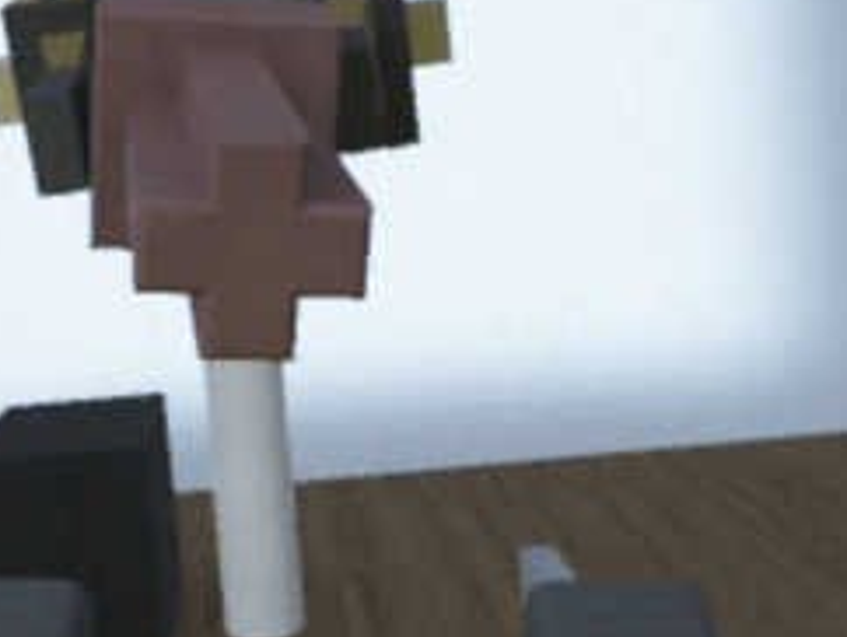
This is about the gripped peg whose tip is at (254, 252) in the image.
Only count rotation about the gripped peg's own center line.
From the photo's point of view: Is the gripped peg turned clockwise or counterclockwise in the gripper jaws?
clockwise

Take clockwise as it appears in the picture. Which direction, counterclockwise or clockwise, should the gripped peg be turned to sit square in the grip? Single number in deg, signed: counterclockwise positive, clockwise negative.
12

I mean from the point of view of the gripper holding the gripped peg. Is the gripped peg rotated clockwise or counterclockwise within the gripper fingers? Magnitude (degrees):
counterclockwise, 12°

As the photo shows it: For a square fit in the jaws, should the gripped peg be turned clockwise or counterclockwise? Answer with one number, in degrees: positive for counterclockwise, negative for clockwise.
12
